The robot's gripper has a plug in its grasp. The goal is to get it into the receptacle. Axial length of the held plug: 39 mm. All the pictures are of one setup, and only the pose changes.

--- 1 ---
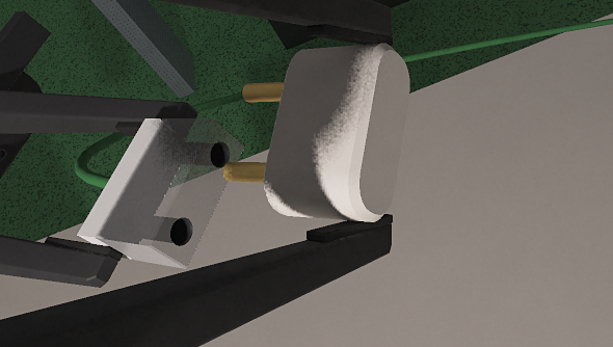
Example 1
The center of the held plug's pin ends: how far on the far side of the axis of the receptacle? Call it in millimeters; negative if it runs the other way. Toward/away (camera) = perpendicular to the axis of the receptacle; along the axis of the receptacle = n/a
7.4

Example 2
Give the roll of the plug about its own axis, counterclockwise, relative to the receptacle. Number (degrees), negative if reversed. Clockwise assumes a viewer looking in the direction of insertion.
14

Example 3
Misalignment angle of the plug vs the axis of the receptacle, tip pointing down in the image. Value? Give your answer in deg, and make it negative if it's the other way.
1

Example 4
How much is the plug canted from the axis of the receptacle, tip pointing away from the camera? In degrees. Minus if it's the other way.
-2
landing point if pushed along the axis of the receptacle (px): [231, 131]
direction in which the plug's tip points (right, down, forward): [-0.89, 0.02, 0.46]
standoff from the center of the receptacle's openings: 2.1 mm

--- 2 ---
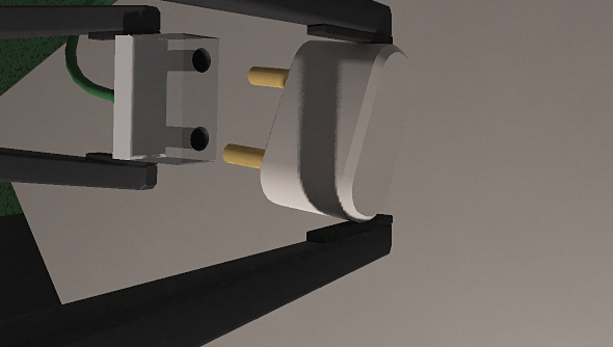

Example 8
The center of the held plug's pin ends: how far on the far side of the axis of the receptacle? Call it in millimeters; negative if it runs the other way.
-0.2

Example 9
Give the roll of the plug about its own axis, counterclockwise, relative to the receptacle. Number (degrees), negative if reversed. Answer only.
-19

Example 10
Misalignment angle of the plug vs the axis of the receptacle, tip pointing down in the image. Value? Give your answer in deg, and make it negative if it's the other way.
-4

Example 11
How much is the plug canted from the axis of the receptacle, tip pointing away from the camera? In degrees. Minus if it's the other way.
1
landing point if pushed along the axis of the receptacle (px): [199, 111]
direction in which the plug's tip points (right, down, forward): [-0.87, -0.10, 0.48]
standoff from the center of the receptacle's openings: 13.1 mm

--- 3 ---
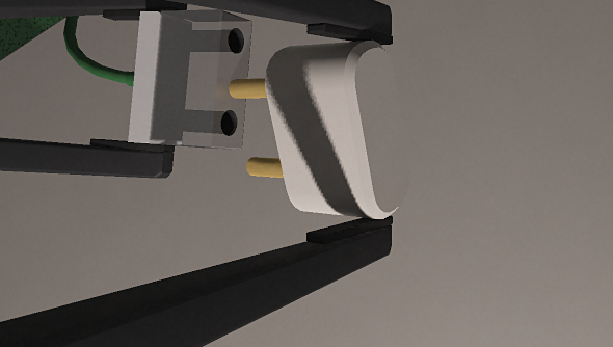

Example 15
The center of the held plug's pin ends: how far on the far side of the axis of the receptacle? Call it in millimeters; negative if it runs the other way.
3.0

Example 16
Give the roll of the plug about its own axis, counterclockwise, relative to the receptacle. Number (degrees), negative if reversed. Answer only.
22

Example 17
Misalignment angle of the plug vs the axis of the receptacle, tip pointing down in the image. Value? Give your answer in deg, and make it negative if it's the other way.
2

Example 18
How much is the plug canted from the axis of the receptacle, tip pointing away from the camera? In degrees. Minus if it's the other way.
9
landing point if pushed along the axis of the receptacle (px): [238, 127]
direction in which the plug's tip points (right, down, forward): [-0.86, 0.00, 0.51]
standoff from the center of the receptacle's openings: 1.2 mm

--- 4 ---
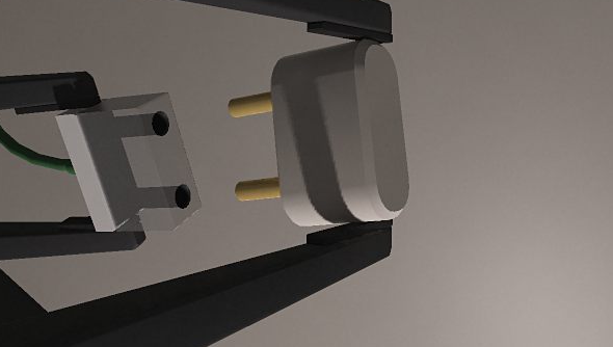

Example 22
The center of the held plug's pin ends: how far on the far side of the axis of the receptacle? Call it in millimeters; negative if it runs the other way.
-1.4

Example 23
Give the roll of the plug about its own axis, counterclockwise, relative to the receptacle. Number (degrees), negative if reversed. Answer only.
-23

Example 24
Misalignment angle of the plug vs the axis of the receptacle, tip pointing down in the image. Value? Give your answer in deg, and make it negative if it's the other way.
4

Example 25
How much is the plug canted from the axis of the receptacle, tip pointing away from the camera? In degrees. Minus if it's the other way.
7
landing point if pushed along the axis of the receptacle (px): [167, 154]
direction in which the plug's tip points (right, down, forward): [-0.89, 0.14, 0.43]
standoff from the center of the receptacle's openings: 18.9 mm

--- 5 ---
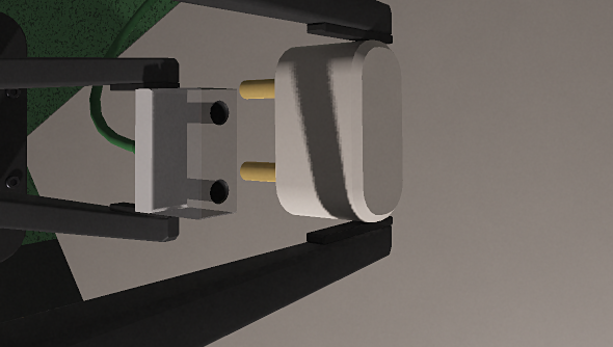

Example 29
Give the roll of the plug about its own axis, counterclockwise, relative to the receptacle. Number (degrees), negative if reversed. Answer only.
0

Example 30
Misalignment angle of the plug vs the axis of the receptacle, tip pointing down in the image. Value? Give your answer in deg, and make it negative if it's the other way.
1

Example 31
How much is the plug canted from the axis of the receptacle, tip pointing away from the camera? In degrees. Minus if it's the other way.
1
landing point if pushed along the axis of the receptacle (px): [220, 129]
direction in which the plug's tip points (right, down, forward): [-0.85, 0.02, 0.53]
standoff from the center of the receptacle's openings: 8.3 mm

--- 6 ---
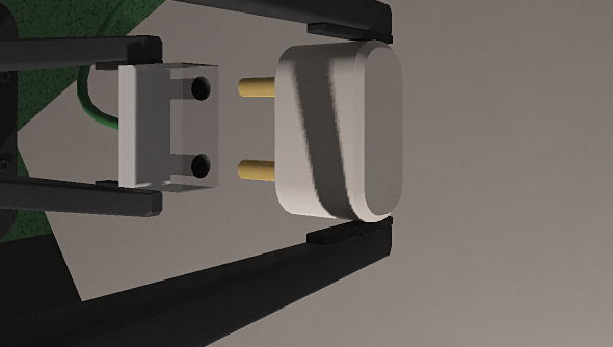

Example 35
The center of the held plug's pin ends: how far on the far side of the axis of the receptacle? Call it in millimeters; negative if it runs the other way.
0.0

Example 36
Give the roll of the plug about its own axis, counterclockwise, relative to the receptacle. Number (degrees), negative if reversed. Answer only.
0

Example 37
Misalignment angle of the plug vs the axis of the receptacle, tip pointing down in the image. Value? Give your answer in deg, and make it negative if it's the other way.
0

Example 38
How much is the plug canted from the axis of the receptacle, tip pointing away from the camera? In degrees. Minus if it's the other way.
0
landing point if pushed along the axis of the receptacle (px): [201, 127]
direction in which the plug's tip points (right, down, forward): [-0.86, 0.00, 0.51]
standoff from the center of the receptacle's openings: 14.2 mm

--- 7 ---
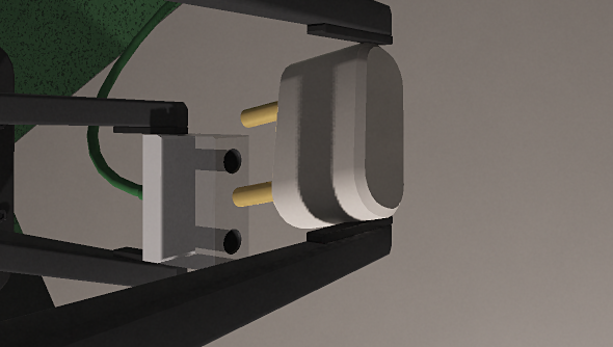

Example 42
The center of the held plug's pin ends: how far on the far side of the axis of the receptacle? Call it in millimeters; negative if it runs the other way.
-3.3

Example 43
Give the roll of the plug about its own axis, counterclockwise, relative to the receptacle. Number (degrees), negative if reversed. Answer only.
-20

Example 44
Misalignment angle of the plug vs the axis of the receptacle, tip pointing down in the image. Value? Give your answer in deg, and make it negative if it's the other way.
11

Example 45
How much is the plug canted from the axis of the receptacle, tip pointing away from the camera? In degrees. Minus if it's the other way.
2
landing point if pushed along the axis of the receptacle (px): [227, 156]
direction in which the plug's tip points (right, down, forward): [-0.86, 0.20, 0.47]
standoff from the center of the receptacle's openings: 4.4 mm

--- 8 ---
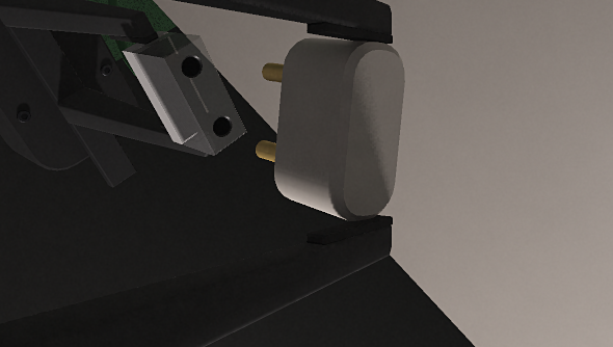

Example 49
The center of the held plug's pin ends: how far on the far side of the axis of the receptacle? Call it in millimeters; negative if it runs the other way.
2.0

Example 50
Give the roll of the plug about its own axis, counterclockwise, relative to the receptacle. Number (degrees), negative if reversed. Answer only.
-34

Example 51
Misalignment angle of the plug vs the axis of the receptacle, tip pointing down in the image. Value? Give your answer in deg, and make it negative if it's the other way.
1

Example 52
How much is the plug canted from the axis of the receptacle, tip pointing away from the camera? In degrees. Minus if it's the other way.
1
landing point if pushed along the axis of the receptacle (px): [214, 98]
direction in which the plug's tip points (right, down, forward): [-0.72, -0.12, 0.69]
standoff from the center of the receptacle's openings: 23.8 mm
